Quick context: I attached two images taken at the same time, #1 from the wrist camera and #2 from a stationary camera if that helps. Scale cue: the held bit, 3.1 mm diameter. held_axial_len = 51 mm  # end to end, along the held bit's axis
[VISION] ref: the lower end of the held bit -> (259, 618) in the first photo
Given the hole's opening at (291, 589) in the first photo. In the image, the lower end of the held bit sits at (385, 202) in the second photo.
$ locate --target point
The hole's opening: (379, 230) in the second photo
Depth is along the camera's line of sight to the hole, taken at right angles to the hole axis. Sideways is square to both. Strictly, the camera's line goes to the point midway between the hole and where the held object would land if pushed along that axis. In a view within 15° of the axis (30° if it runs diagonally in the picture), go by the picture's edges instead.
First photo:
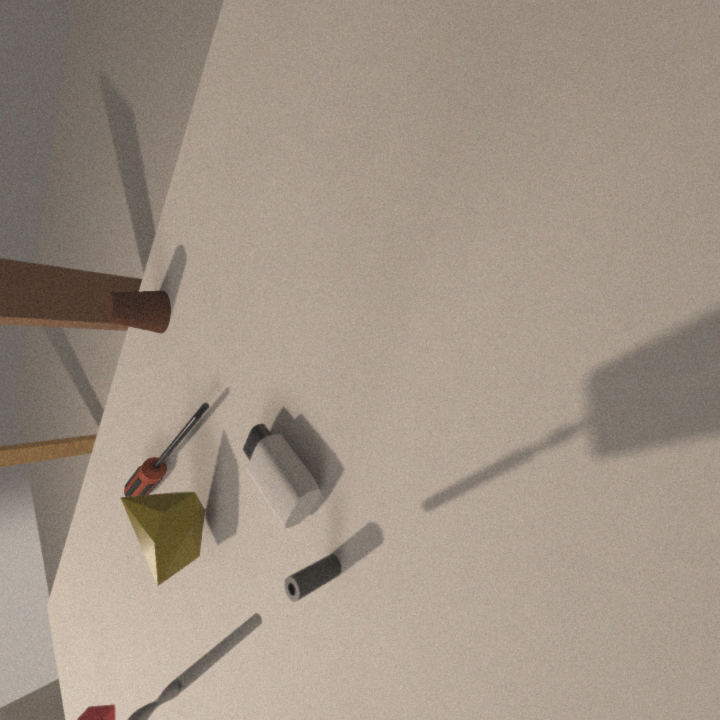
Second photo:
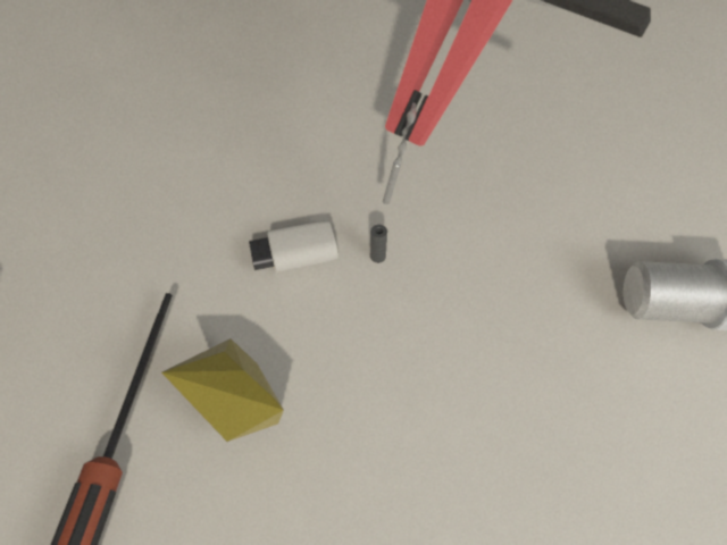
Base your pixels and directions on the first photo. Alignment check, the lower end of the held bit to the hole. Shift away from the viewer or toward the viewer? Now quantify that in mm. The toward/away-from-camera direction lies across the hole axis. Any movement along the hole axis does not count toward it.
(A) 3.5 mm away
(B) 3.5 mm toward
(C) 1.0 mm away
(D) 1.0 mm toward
A
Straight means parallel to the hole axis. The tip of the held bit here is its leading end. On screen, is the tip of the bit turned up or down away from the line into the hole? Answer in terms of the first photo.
up
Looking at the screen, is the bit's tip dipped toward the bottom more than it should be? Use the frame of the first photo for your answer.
No
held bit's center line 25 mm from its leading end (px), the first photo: (169, 693)
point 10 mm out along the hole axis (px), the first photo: (264, 604)
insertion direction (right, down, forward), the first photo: [0.66, 0.00, 0.75]
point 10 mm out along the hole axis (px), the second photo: (379, 215)
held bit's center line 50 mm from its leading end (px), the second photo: (413, 108)
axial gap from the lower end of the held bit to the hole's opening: 14.6 mm
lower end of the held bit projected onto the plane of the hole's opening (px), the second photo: (384, 225)
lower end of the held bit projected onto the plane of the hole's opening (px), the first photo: (300, 593)
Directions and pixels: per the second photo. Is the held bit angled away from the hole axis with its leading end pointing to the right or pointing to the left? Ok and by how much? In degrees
left, 9°
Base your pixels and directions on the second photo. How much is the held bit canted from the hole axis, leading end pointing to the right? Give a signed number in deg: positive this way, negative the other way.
-9
